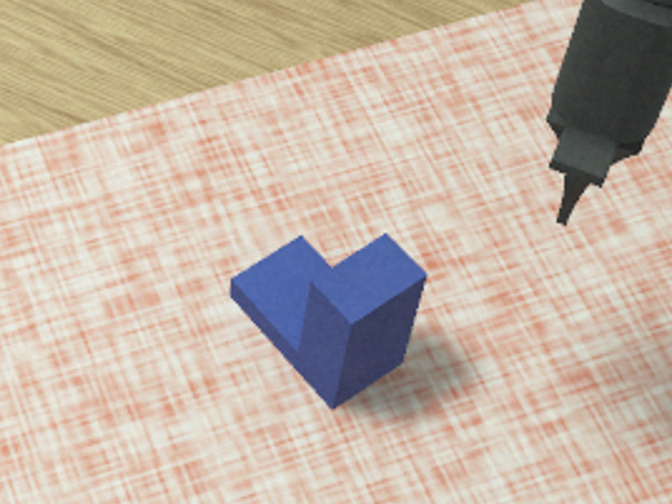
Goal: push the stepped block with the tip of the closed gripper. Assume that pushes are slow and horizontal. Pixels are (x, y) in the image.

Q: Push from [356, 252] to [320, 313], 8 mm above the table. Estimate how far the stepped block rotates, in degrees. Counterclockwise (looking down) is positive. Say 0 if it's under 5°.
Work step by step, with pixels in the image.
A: In the image, it goes mostly down.
The center of mass is at [341, 317]. Projected to the push's height, it's at [336, 341].
The push's line passes left of the center of mass.
Pushing down, left of the center of mass, turns it counterclockwise.
Answer: 30
